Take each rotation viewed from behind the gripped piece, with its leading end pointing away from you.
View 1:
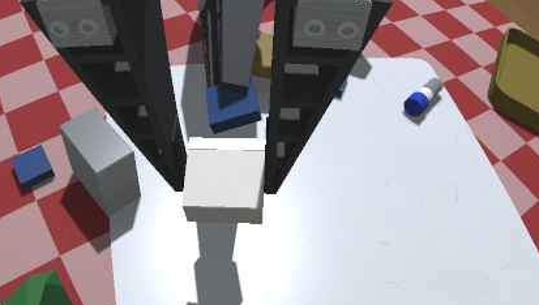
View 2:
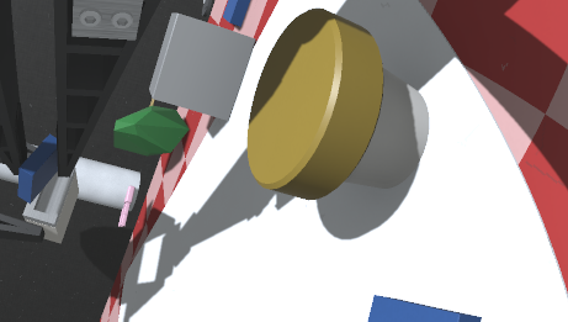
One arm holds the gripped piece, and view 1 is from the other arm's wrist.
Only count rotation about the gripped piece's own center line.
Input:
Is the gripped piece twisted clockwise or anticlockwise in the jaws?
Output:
clockwise

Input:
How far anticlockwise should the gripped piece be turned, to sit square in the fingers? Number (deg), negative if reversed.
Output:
+30

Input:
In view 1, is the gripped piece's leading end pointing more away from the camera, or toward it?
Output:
toward
